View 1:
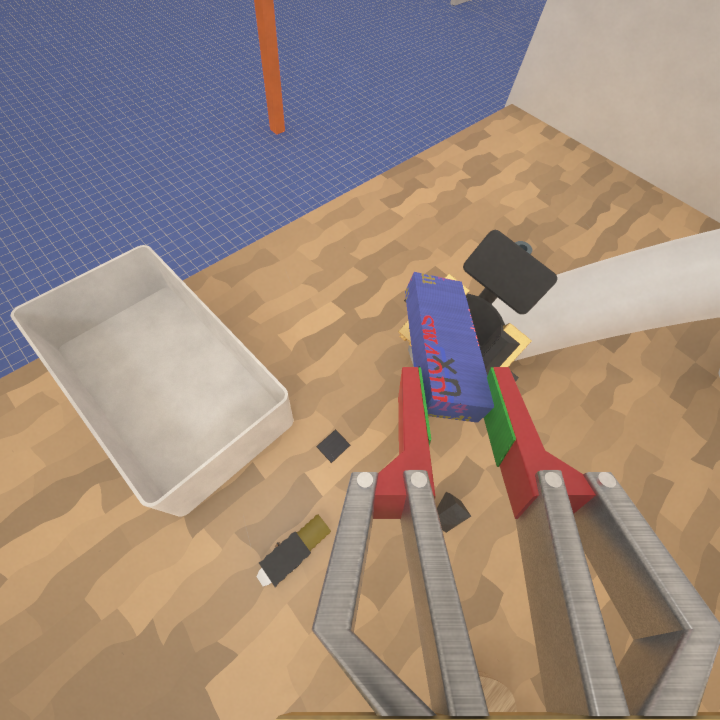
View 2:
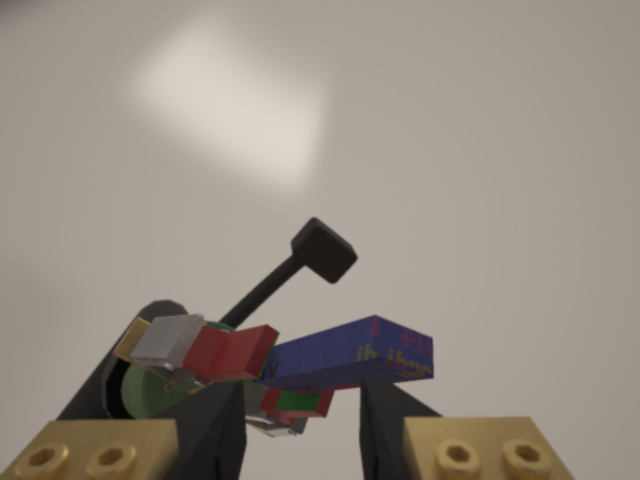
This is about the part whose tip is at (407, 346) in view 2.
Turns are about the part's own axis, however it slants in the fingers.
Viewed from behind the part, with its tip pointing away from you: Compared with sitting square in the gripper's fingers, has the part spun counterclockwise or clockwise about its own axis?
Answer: Clockwise

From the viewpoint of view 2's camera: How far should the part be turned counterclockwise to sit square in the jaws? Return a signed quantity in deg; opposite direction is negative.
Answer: -14

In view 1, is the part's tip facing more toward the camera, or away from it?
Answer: Away

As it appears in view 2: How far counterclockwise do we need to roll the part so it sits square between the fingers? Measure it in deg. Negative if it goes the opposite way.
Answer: -14
